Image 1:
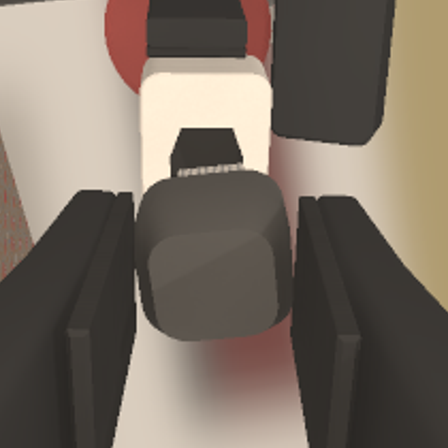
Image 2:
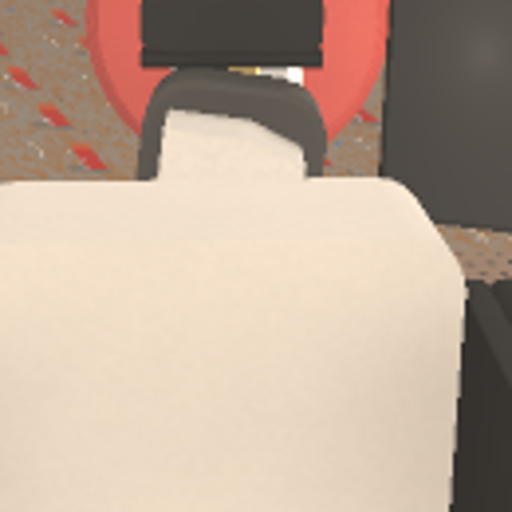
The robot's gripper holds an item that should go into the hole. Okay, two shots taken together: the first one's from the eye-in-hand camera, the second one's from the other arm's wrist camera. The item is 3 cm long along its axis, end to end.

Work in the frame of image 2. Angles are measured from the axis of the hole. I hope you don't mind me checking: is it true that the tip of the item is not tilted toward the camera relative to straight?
No
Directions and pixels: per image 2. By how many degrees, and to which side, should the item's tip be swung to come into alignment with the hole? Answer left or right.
4 degrees, right
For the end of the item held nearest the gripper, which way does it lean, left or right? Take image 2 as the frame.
right
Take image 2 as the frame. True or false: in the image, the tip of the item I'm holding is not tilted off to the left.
False
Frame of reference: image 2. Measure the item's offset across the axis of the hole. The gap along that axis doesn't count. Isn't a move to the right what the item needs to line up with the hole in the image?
No
